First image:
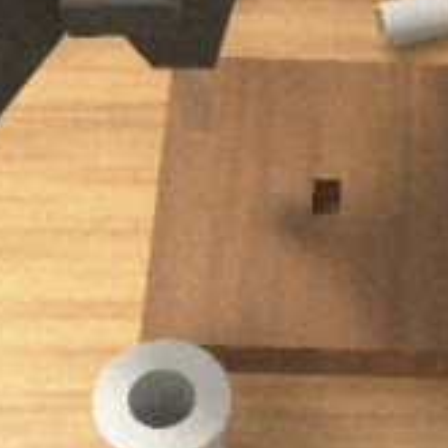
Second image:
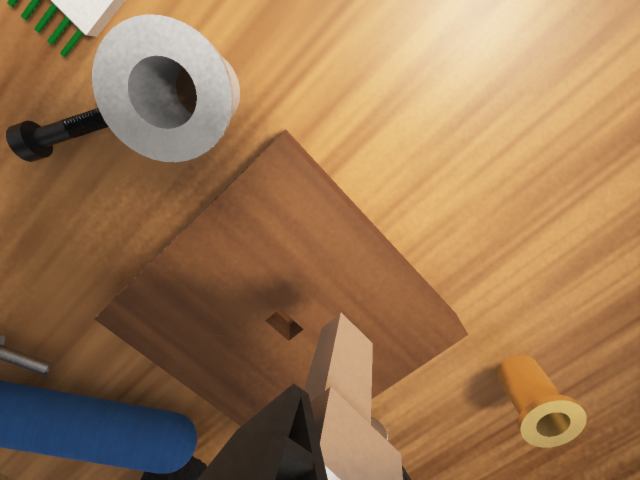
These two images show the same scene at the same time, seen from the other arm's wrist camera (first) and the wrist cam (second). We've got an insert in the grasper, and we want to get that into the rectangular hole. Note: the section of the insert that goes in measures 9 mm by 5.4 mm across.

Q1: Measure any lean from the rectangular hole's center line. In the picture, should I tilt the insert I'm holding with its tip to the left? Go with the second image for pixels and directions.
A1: Yes
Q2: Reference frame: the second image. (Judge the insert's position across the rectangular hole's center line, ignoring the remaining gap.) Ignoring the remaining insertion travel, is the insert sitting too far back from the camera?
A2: No.
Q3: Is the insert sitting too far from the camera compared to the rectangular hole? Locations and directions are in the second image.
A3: No
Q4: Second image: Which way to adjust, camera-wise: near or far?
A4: Far.
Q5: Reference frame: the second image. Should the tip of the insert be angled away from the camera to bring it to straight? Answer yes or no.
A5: no
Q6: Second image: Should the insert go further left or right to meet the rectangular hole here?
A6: left
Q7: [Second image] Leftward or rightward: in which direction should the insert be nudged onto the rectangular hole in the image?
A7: Leftward
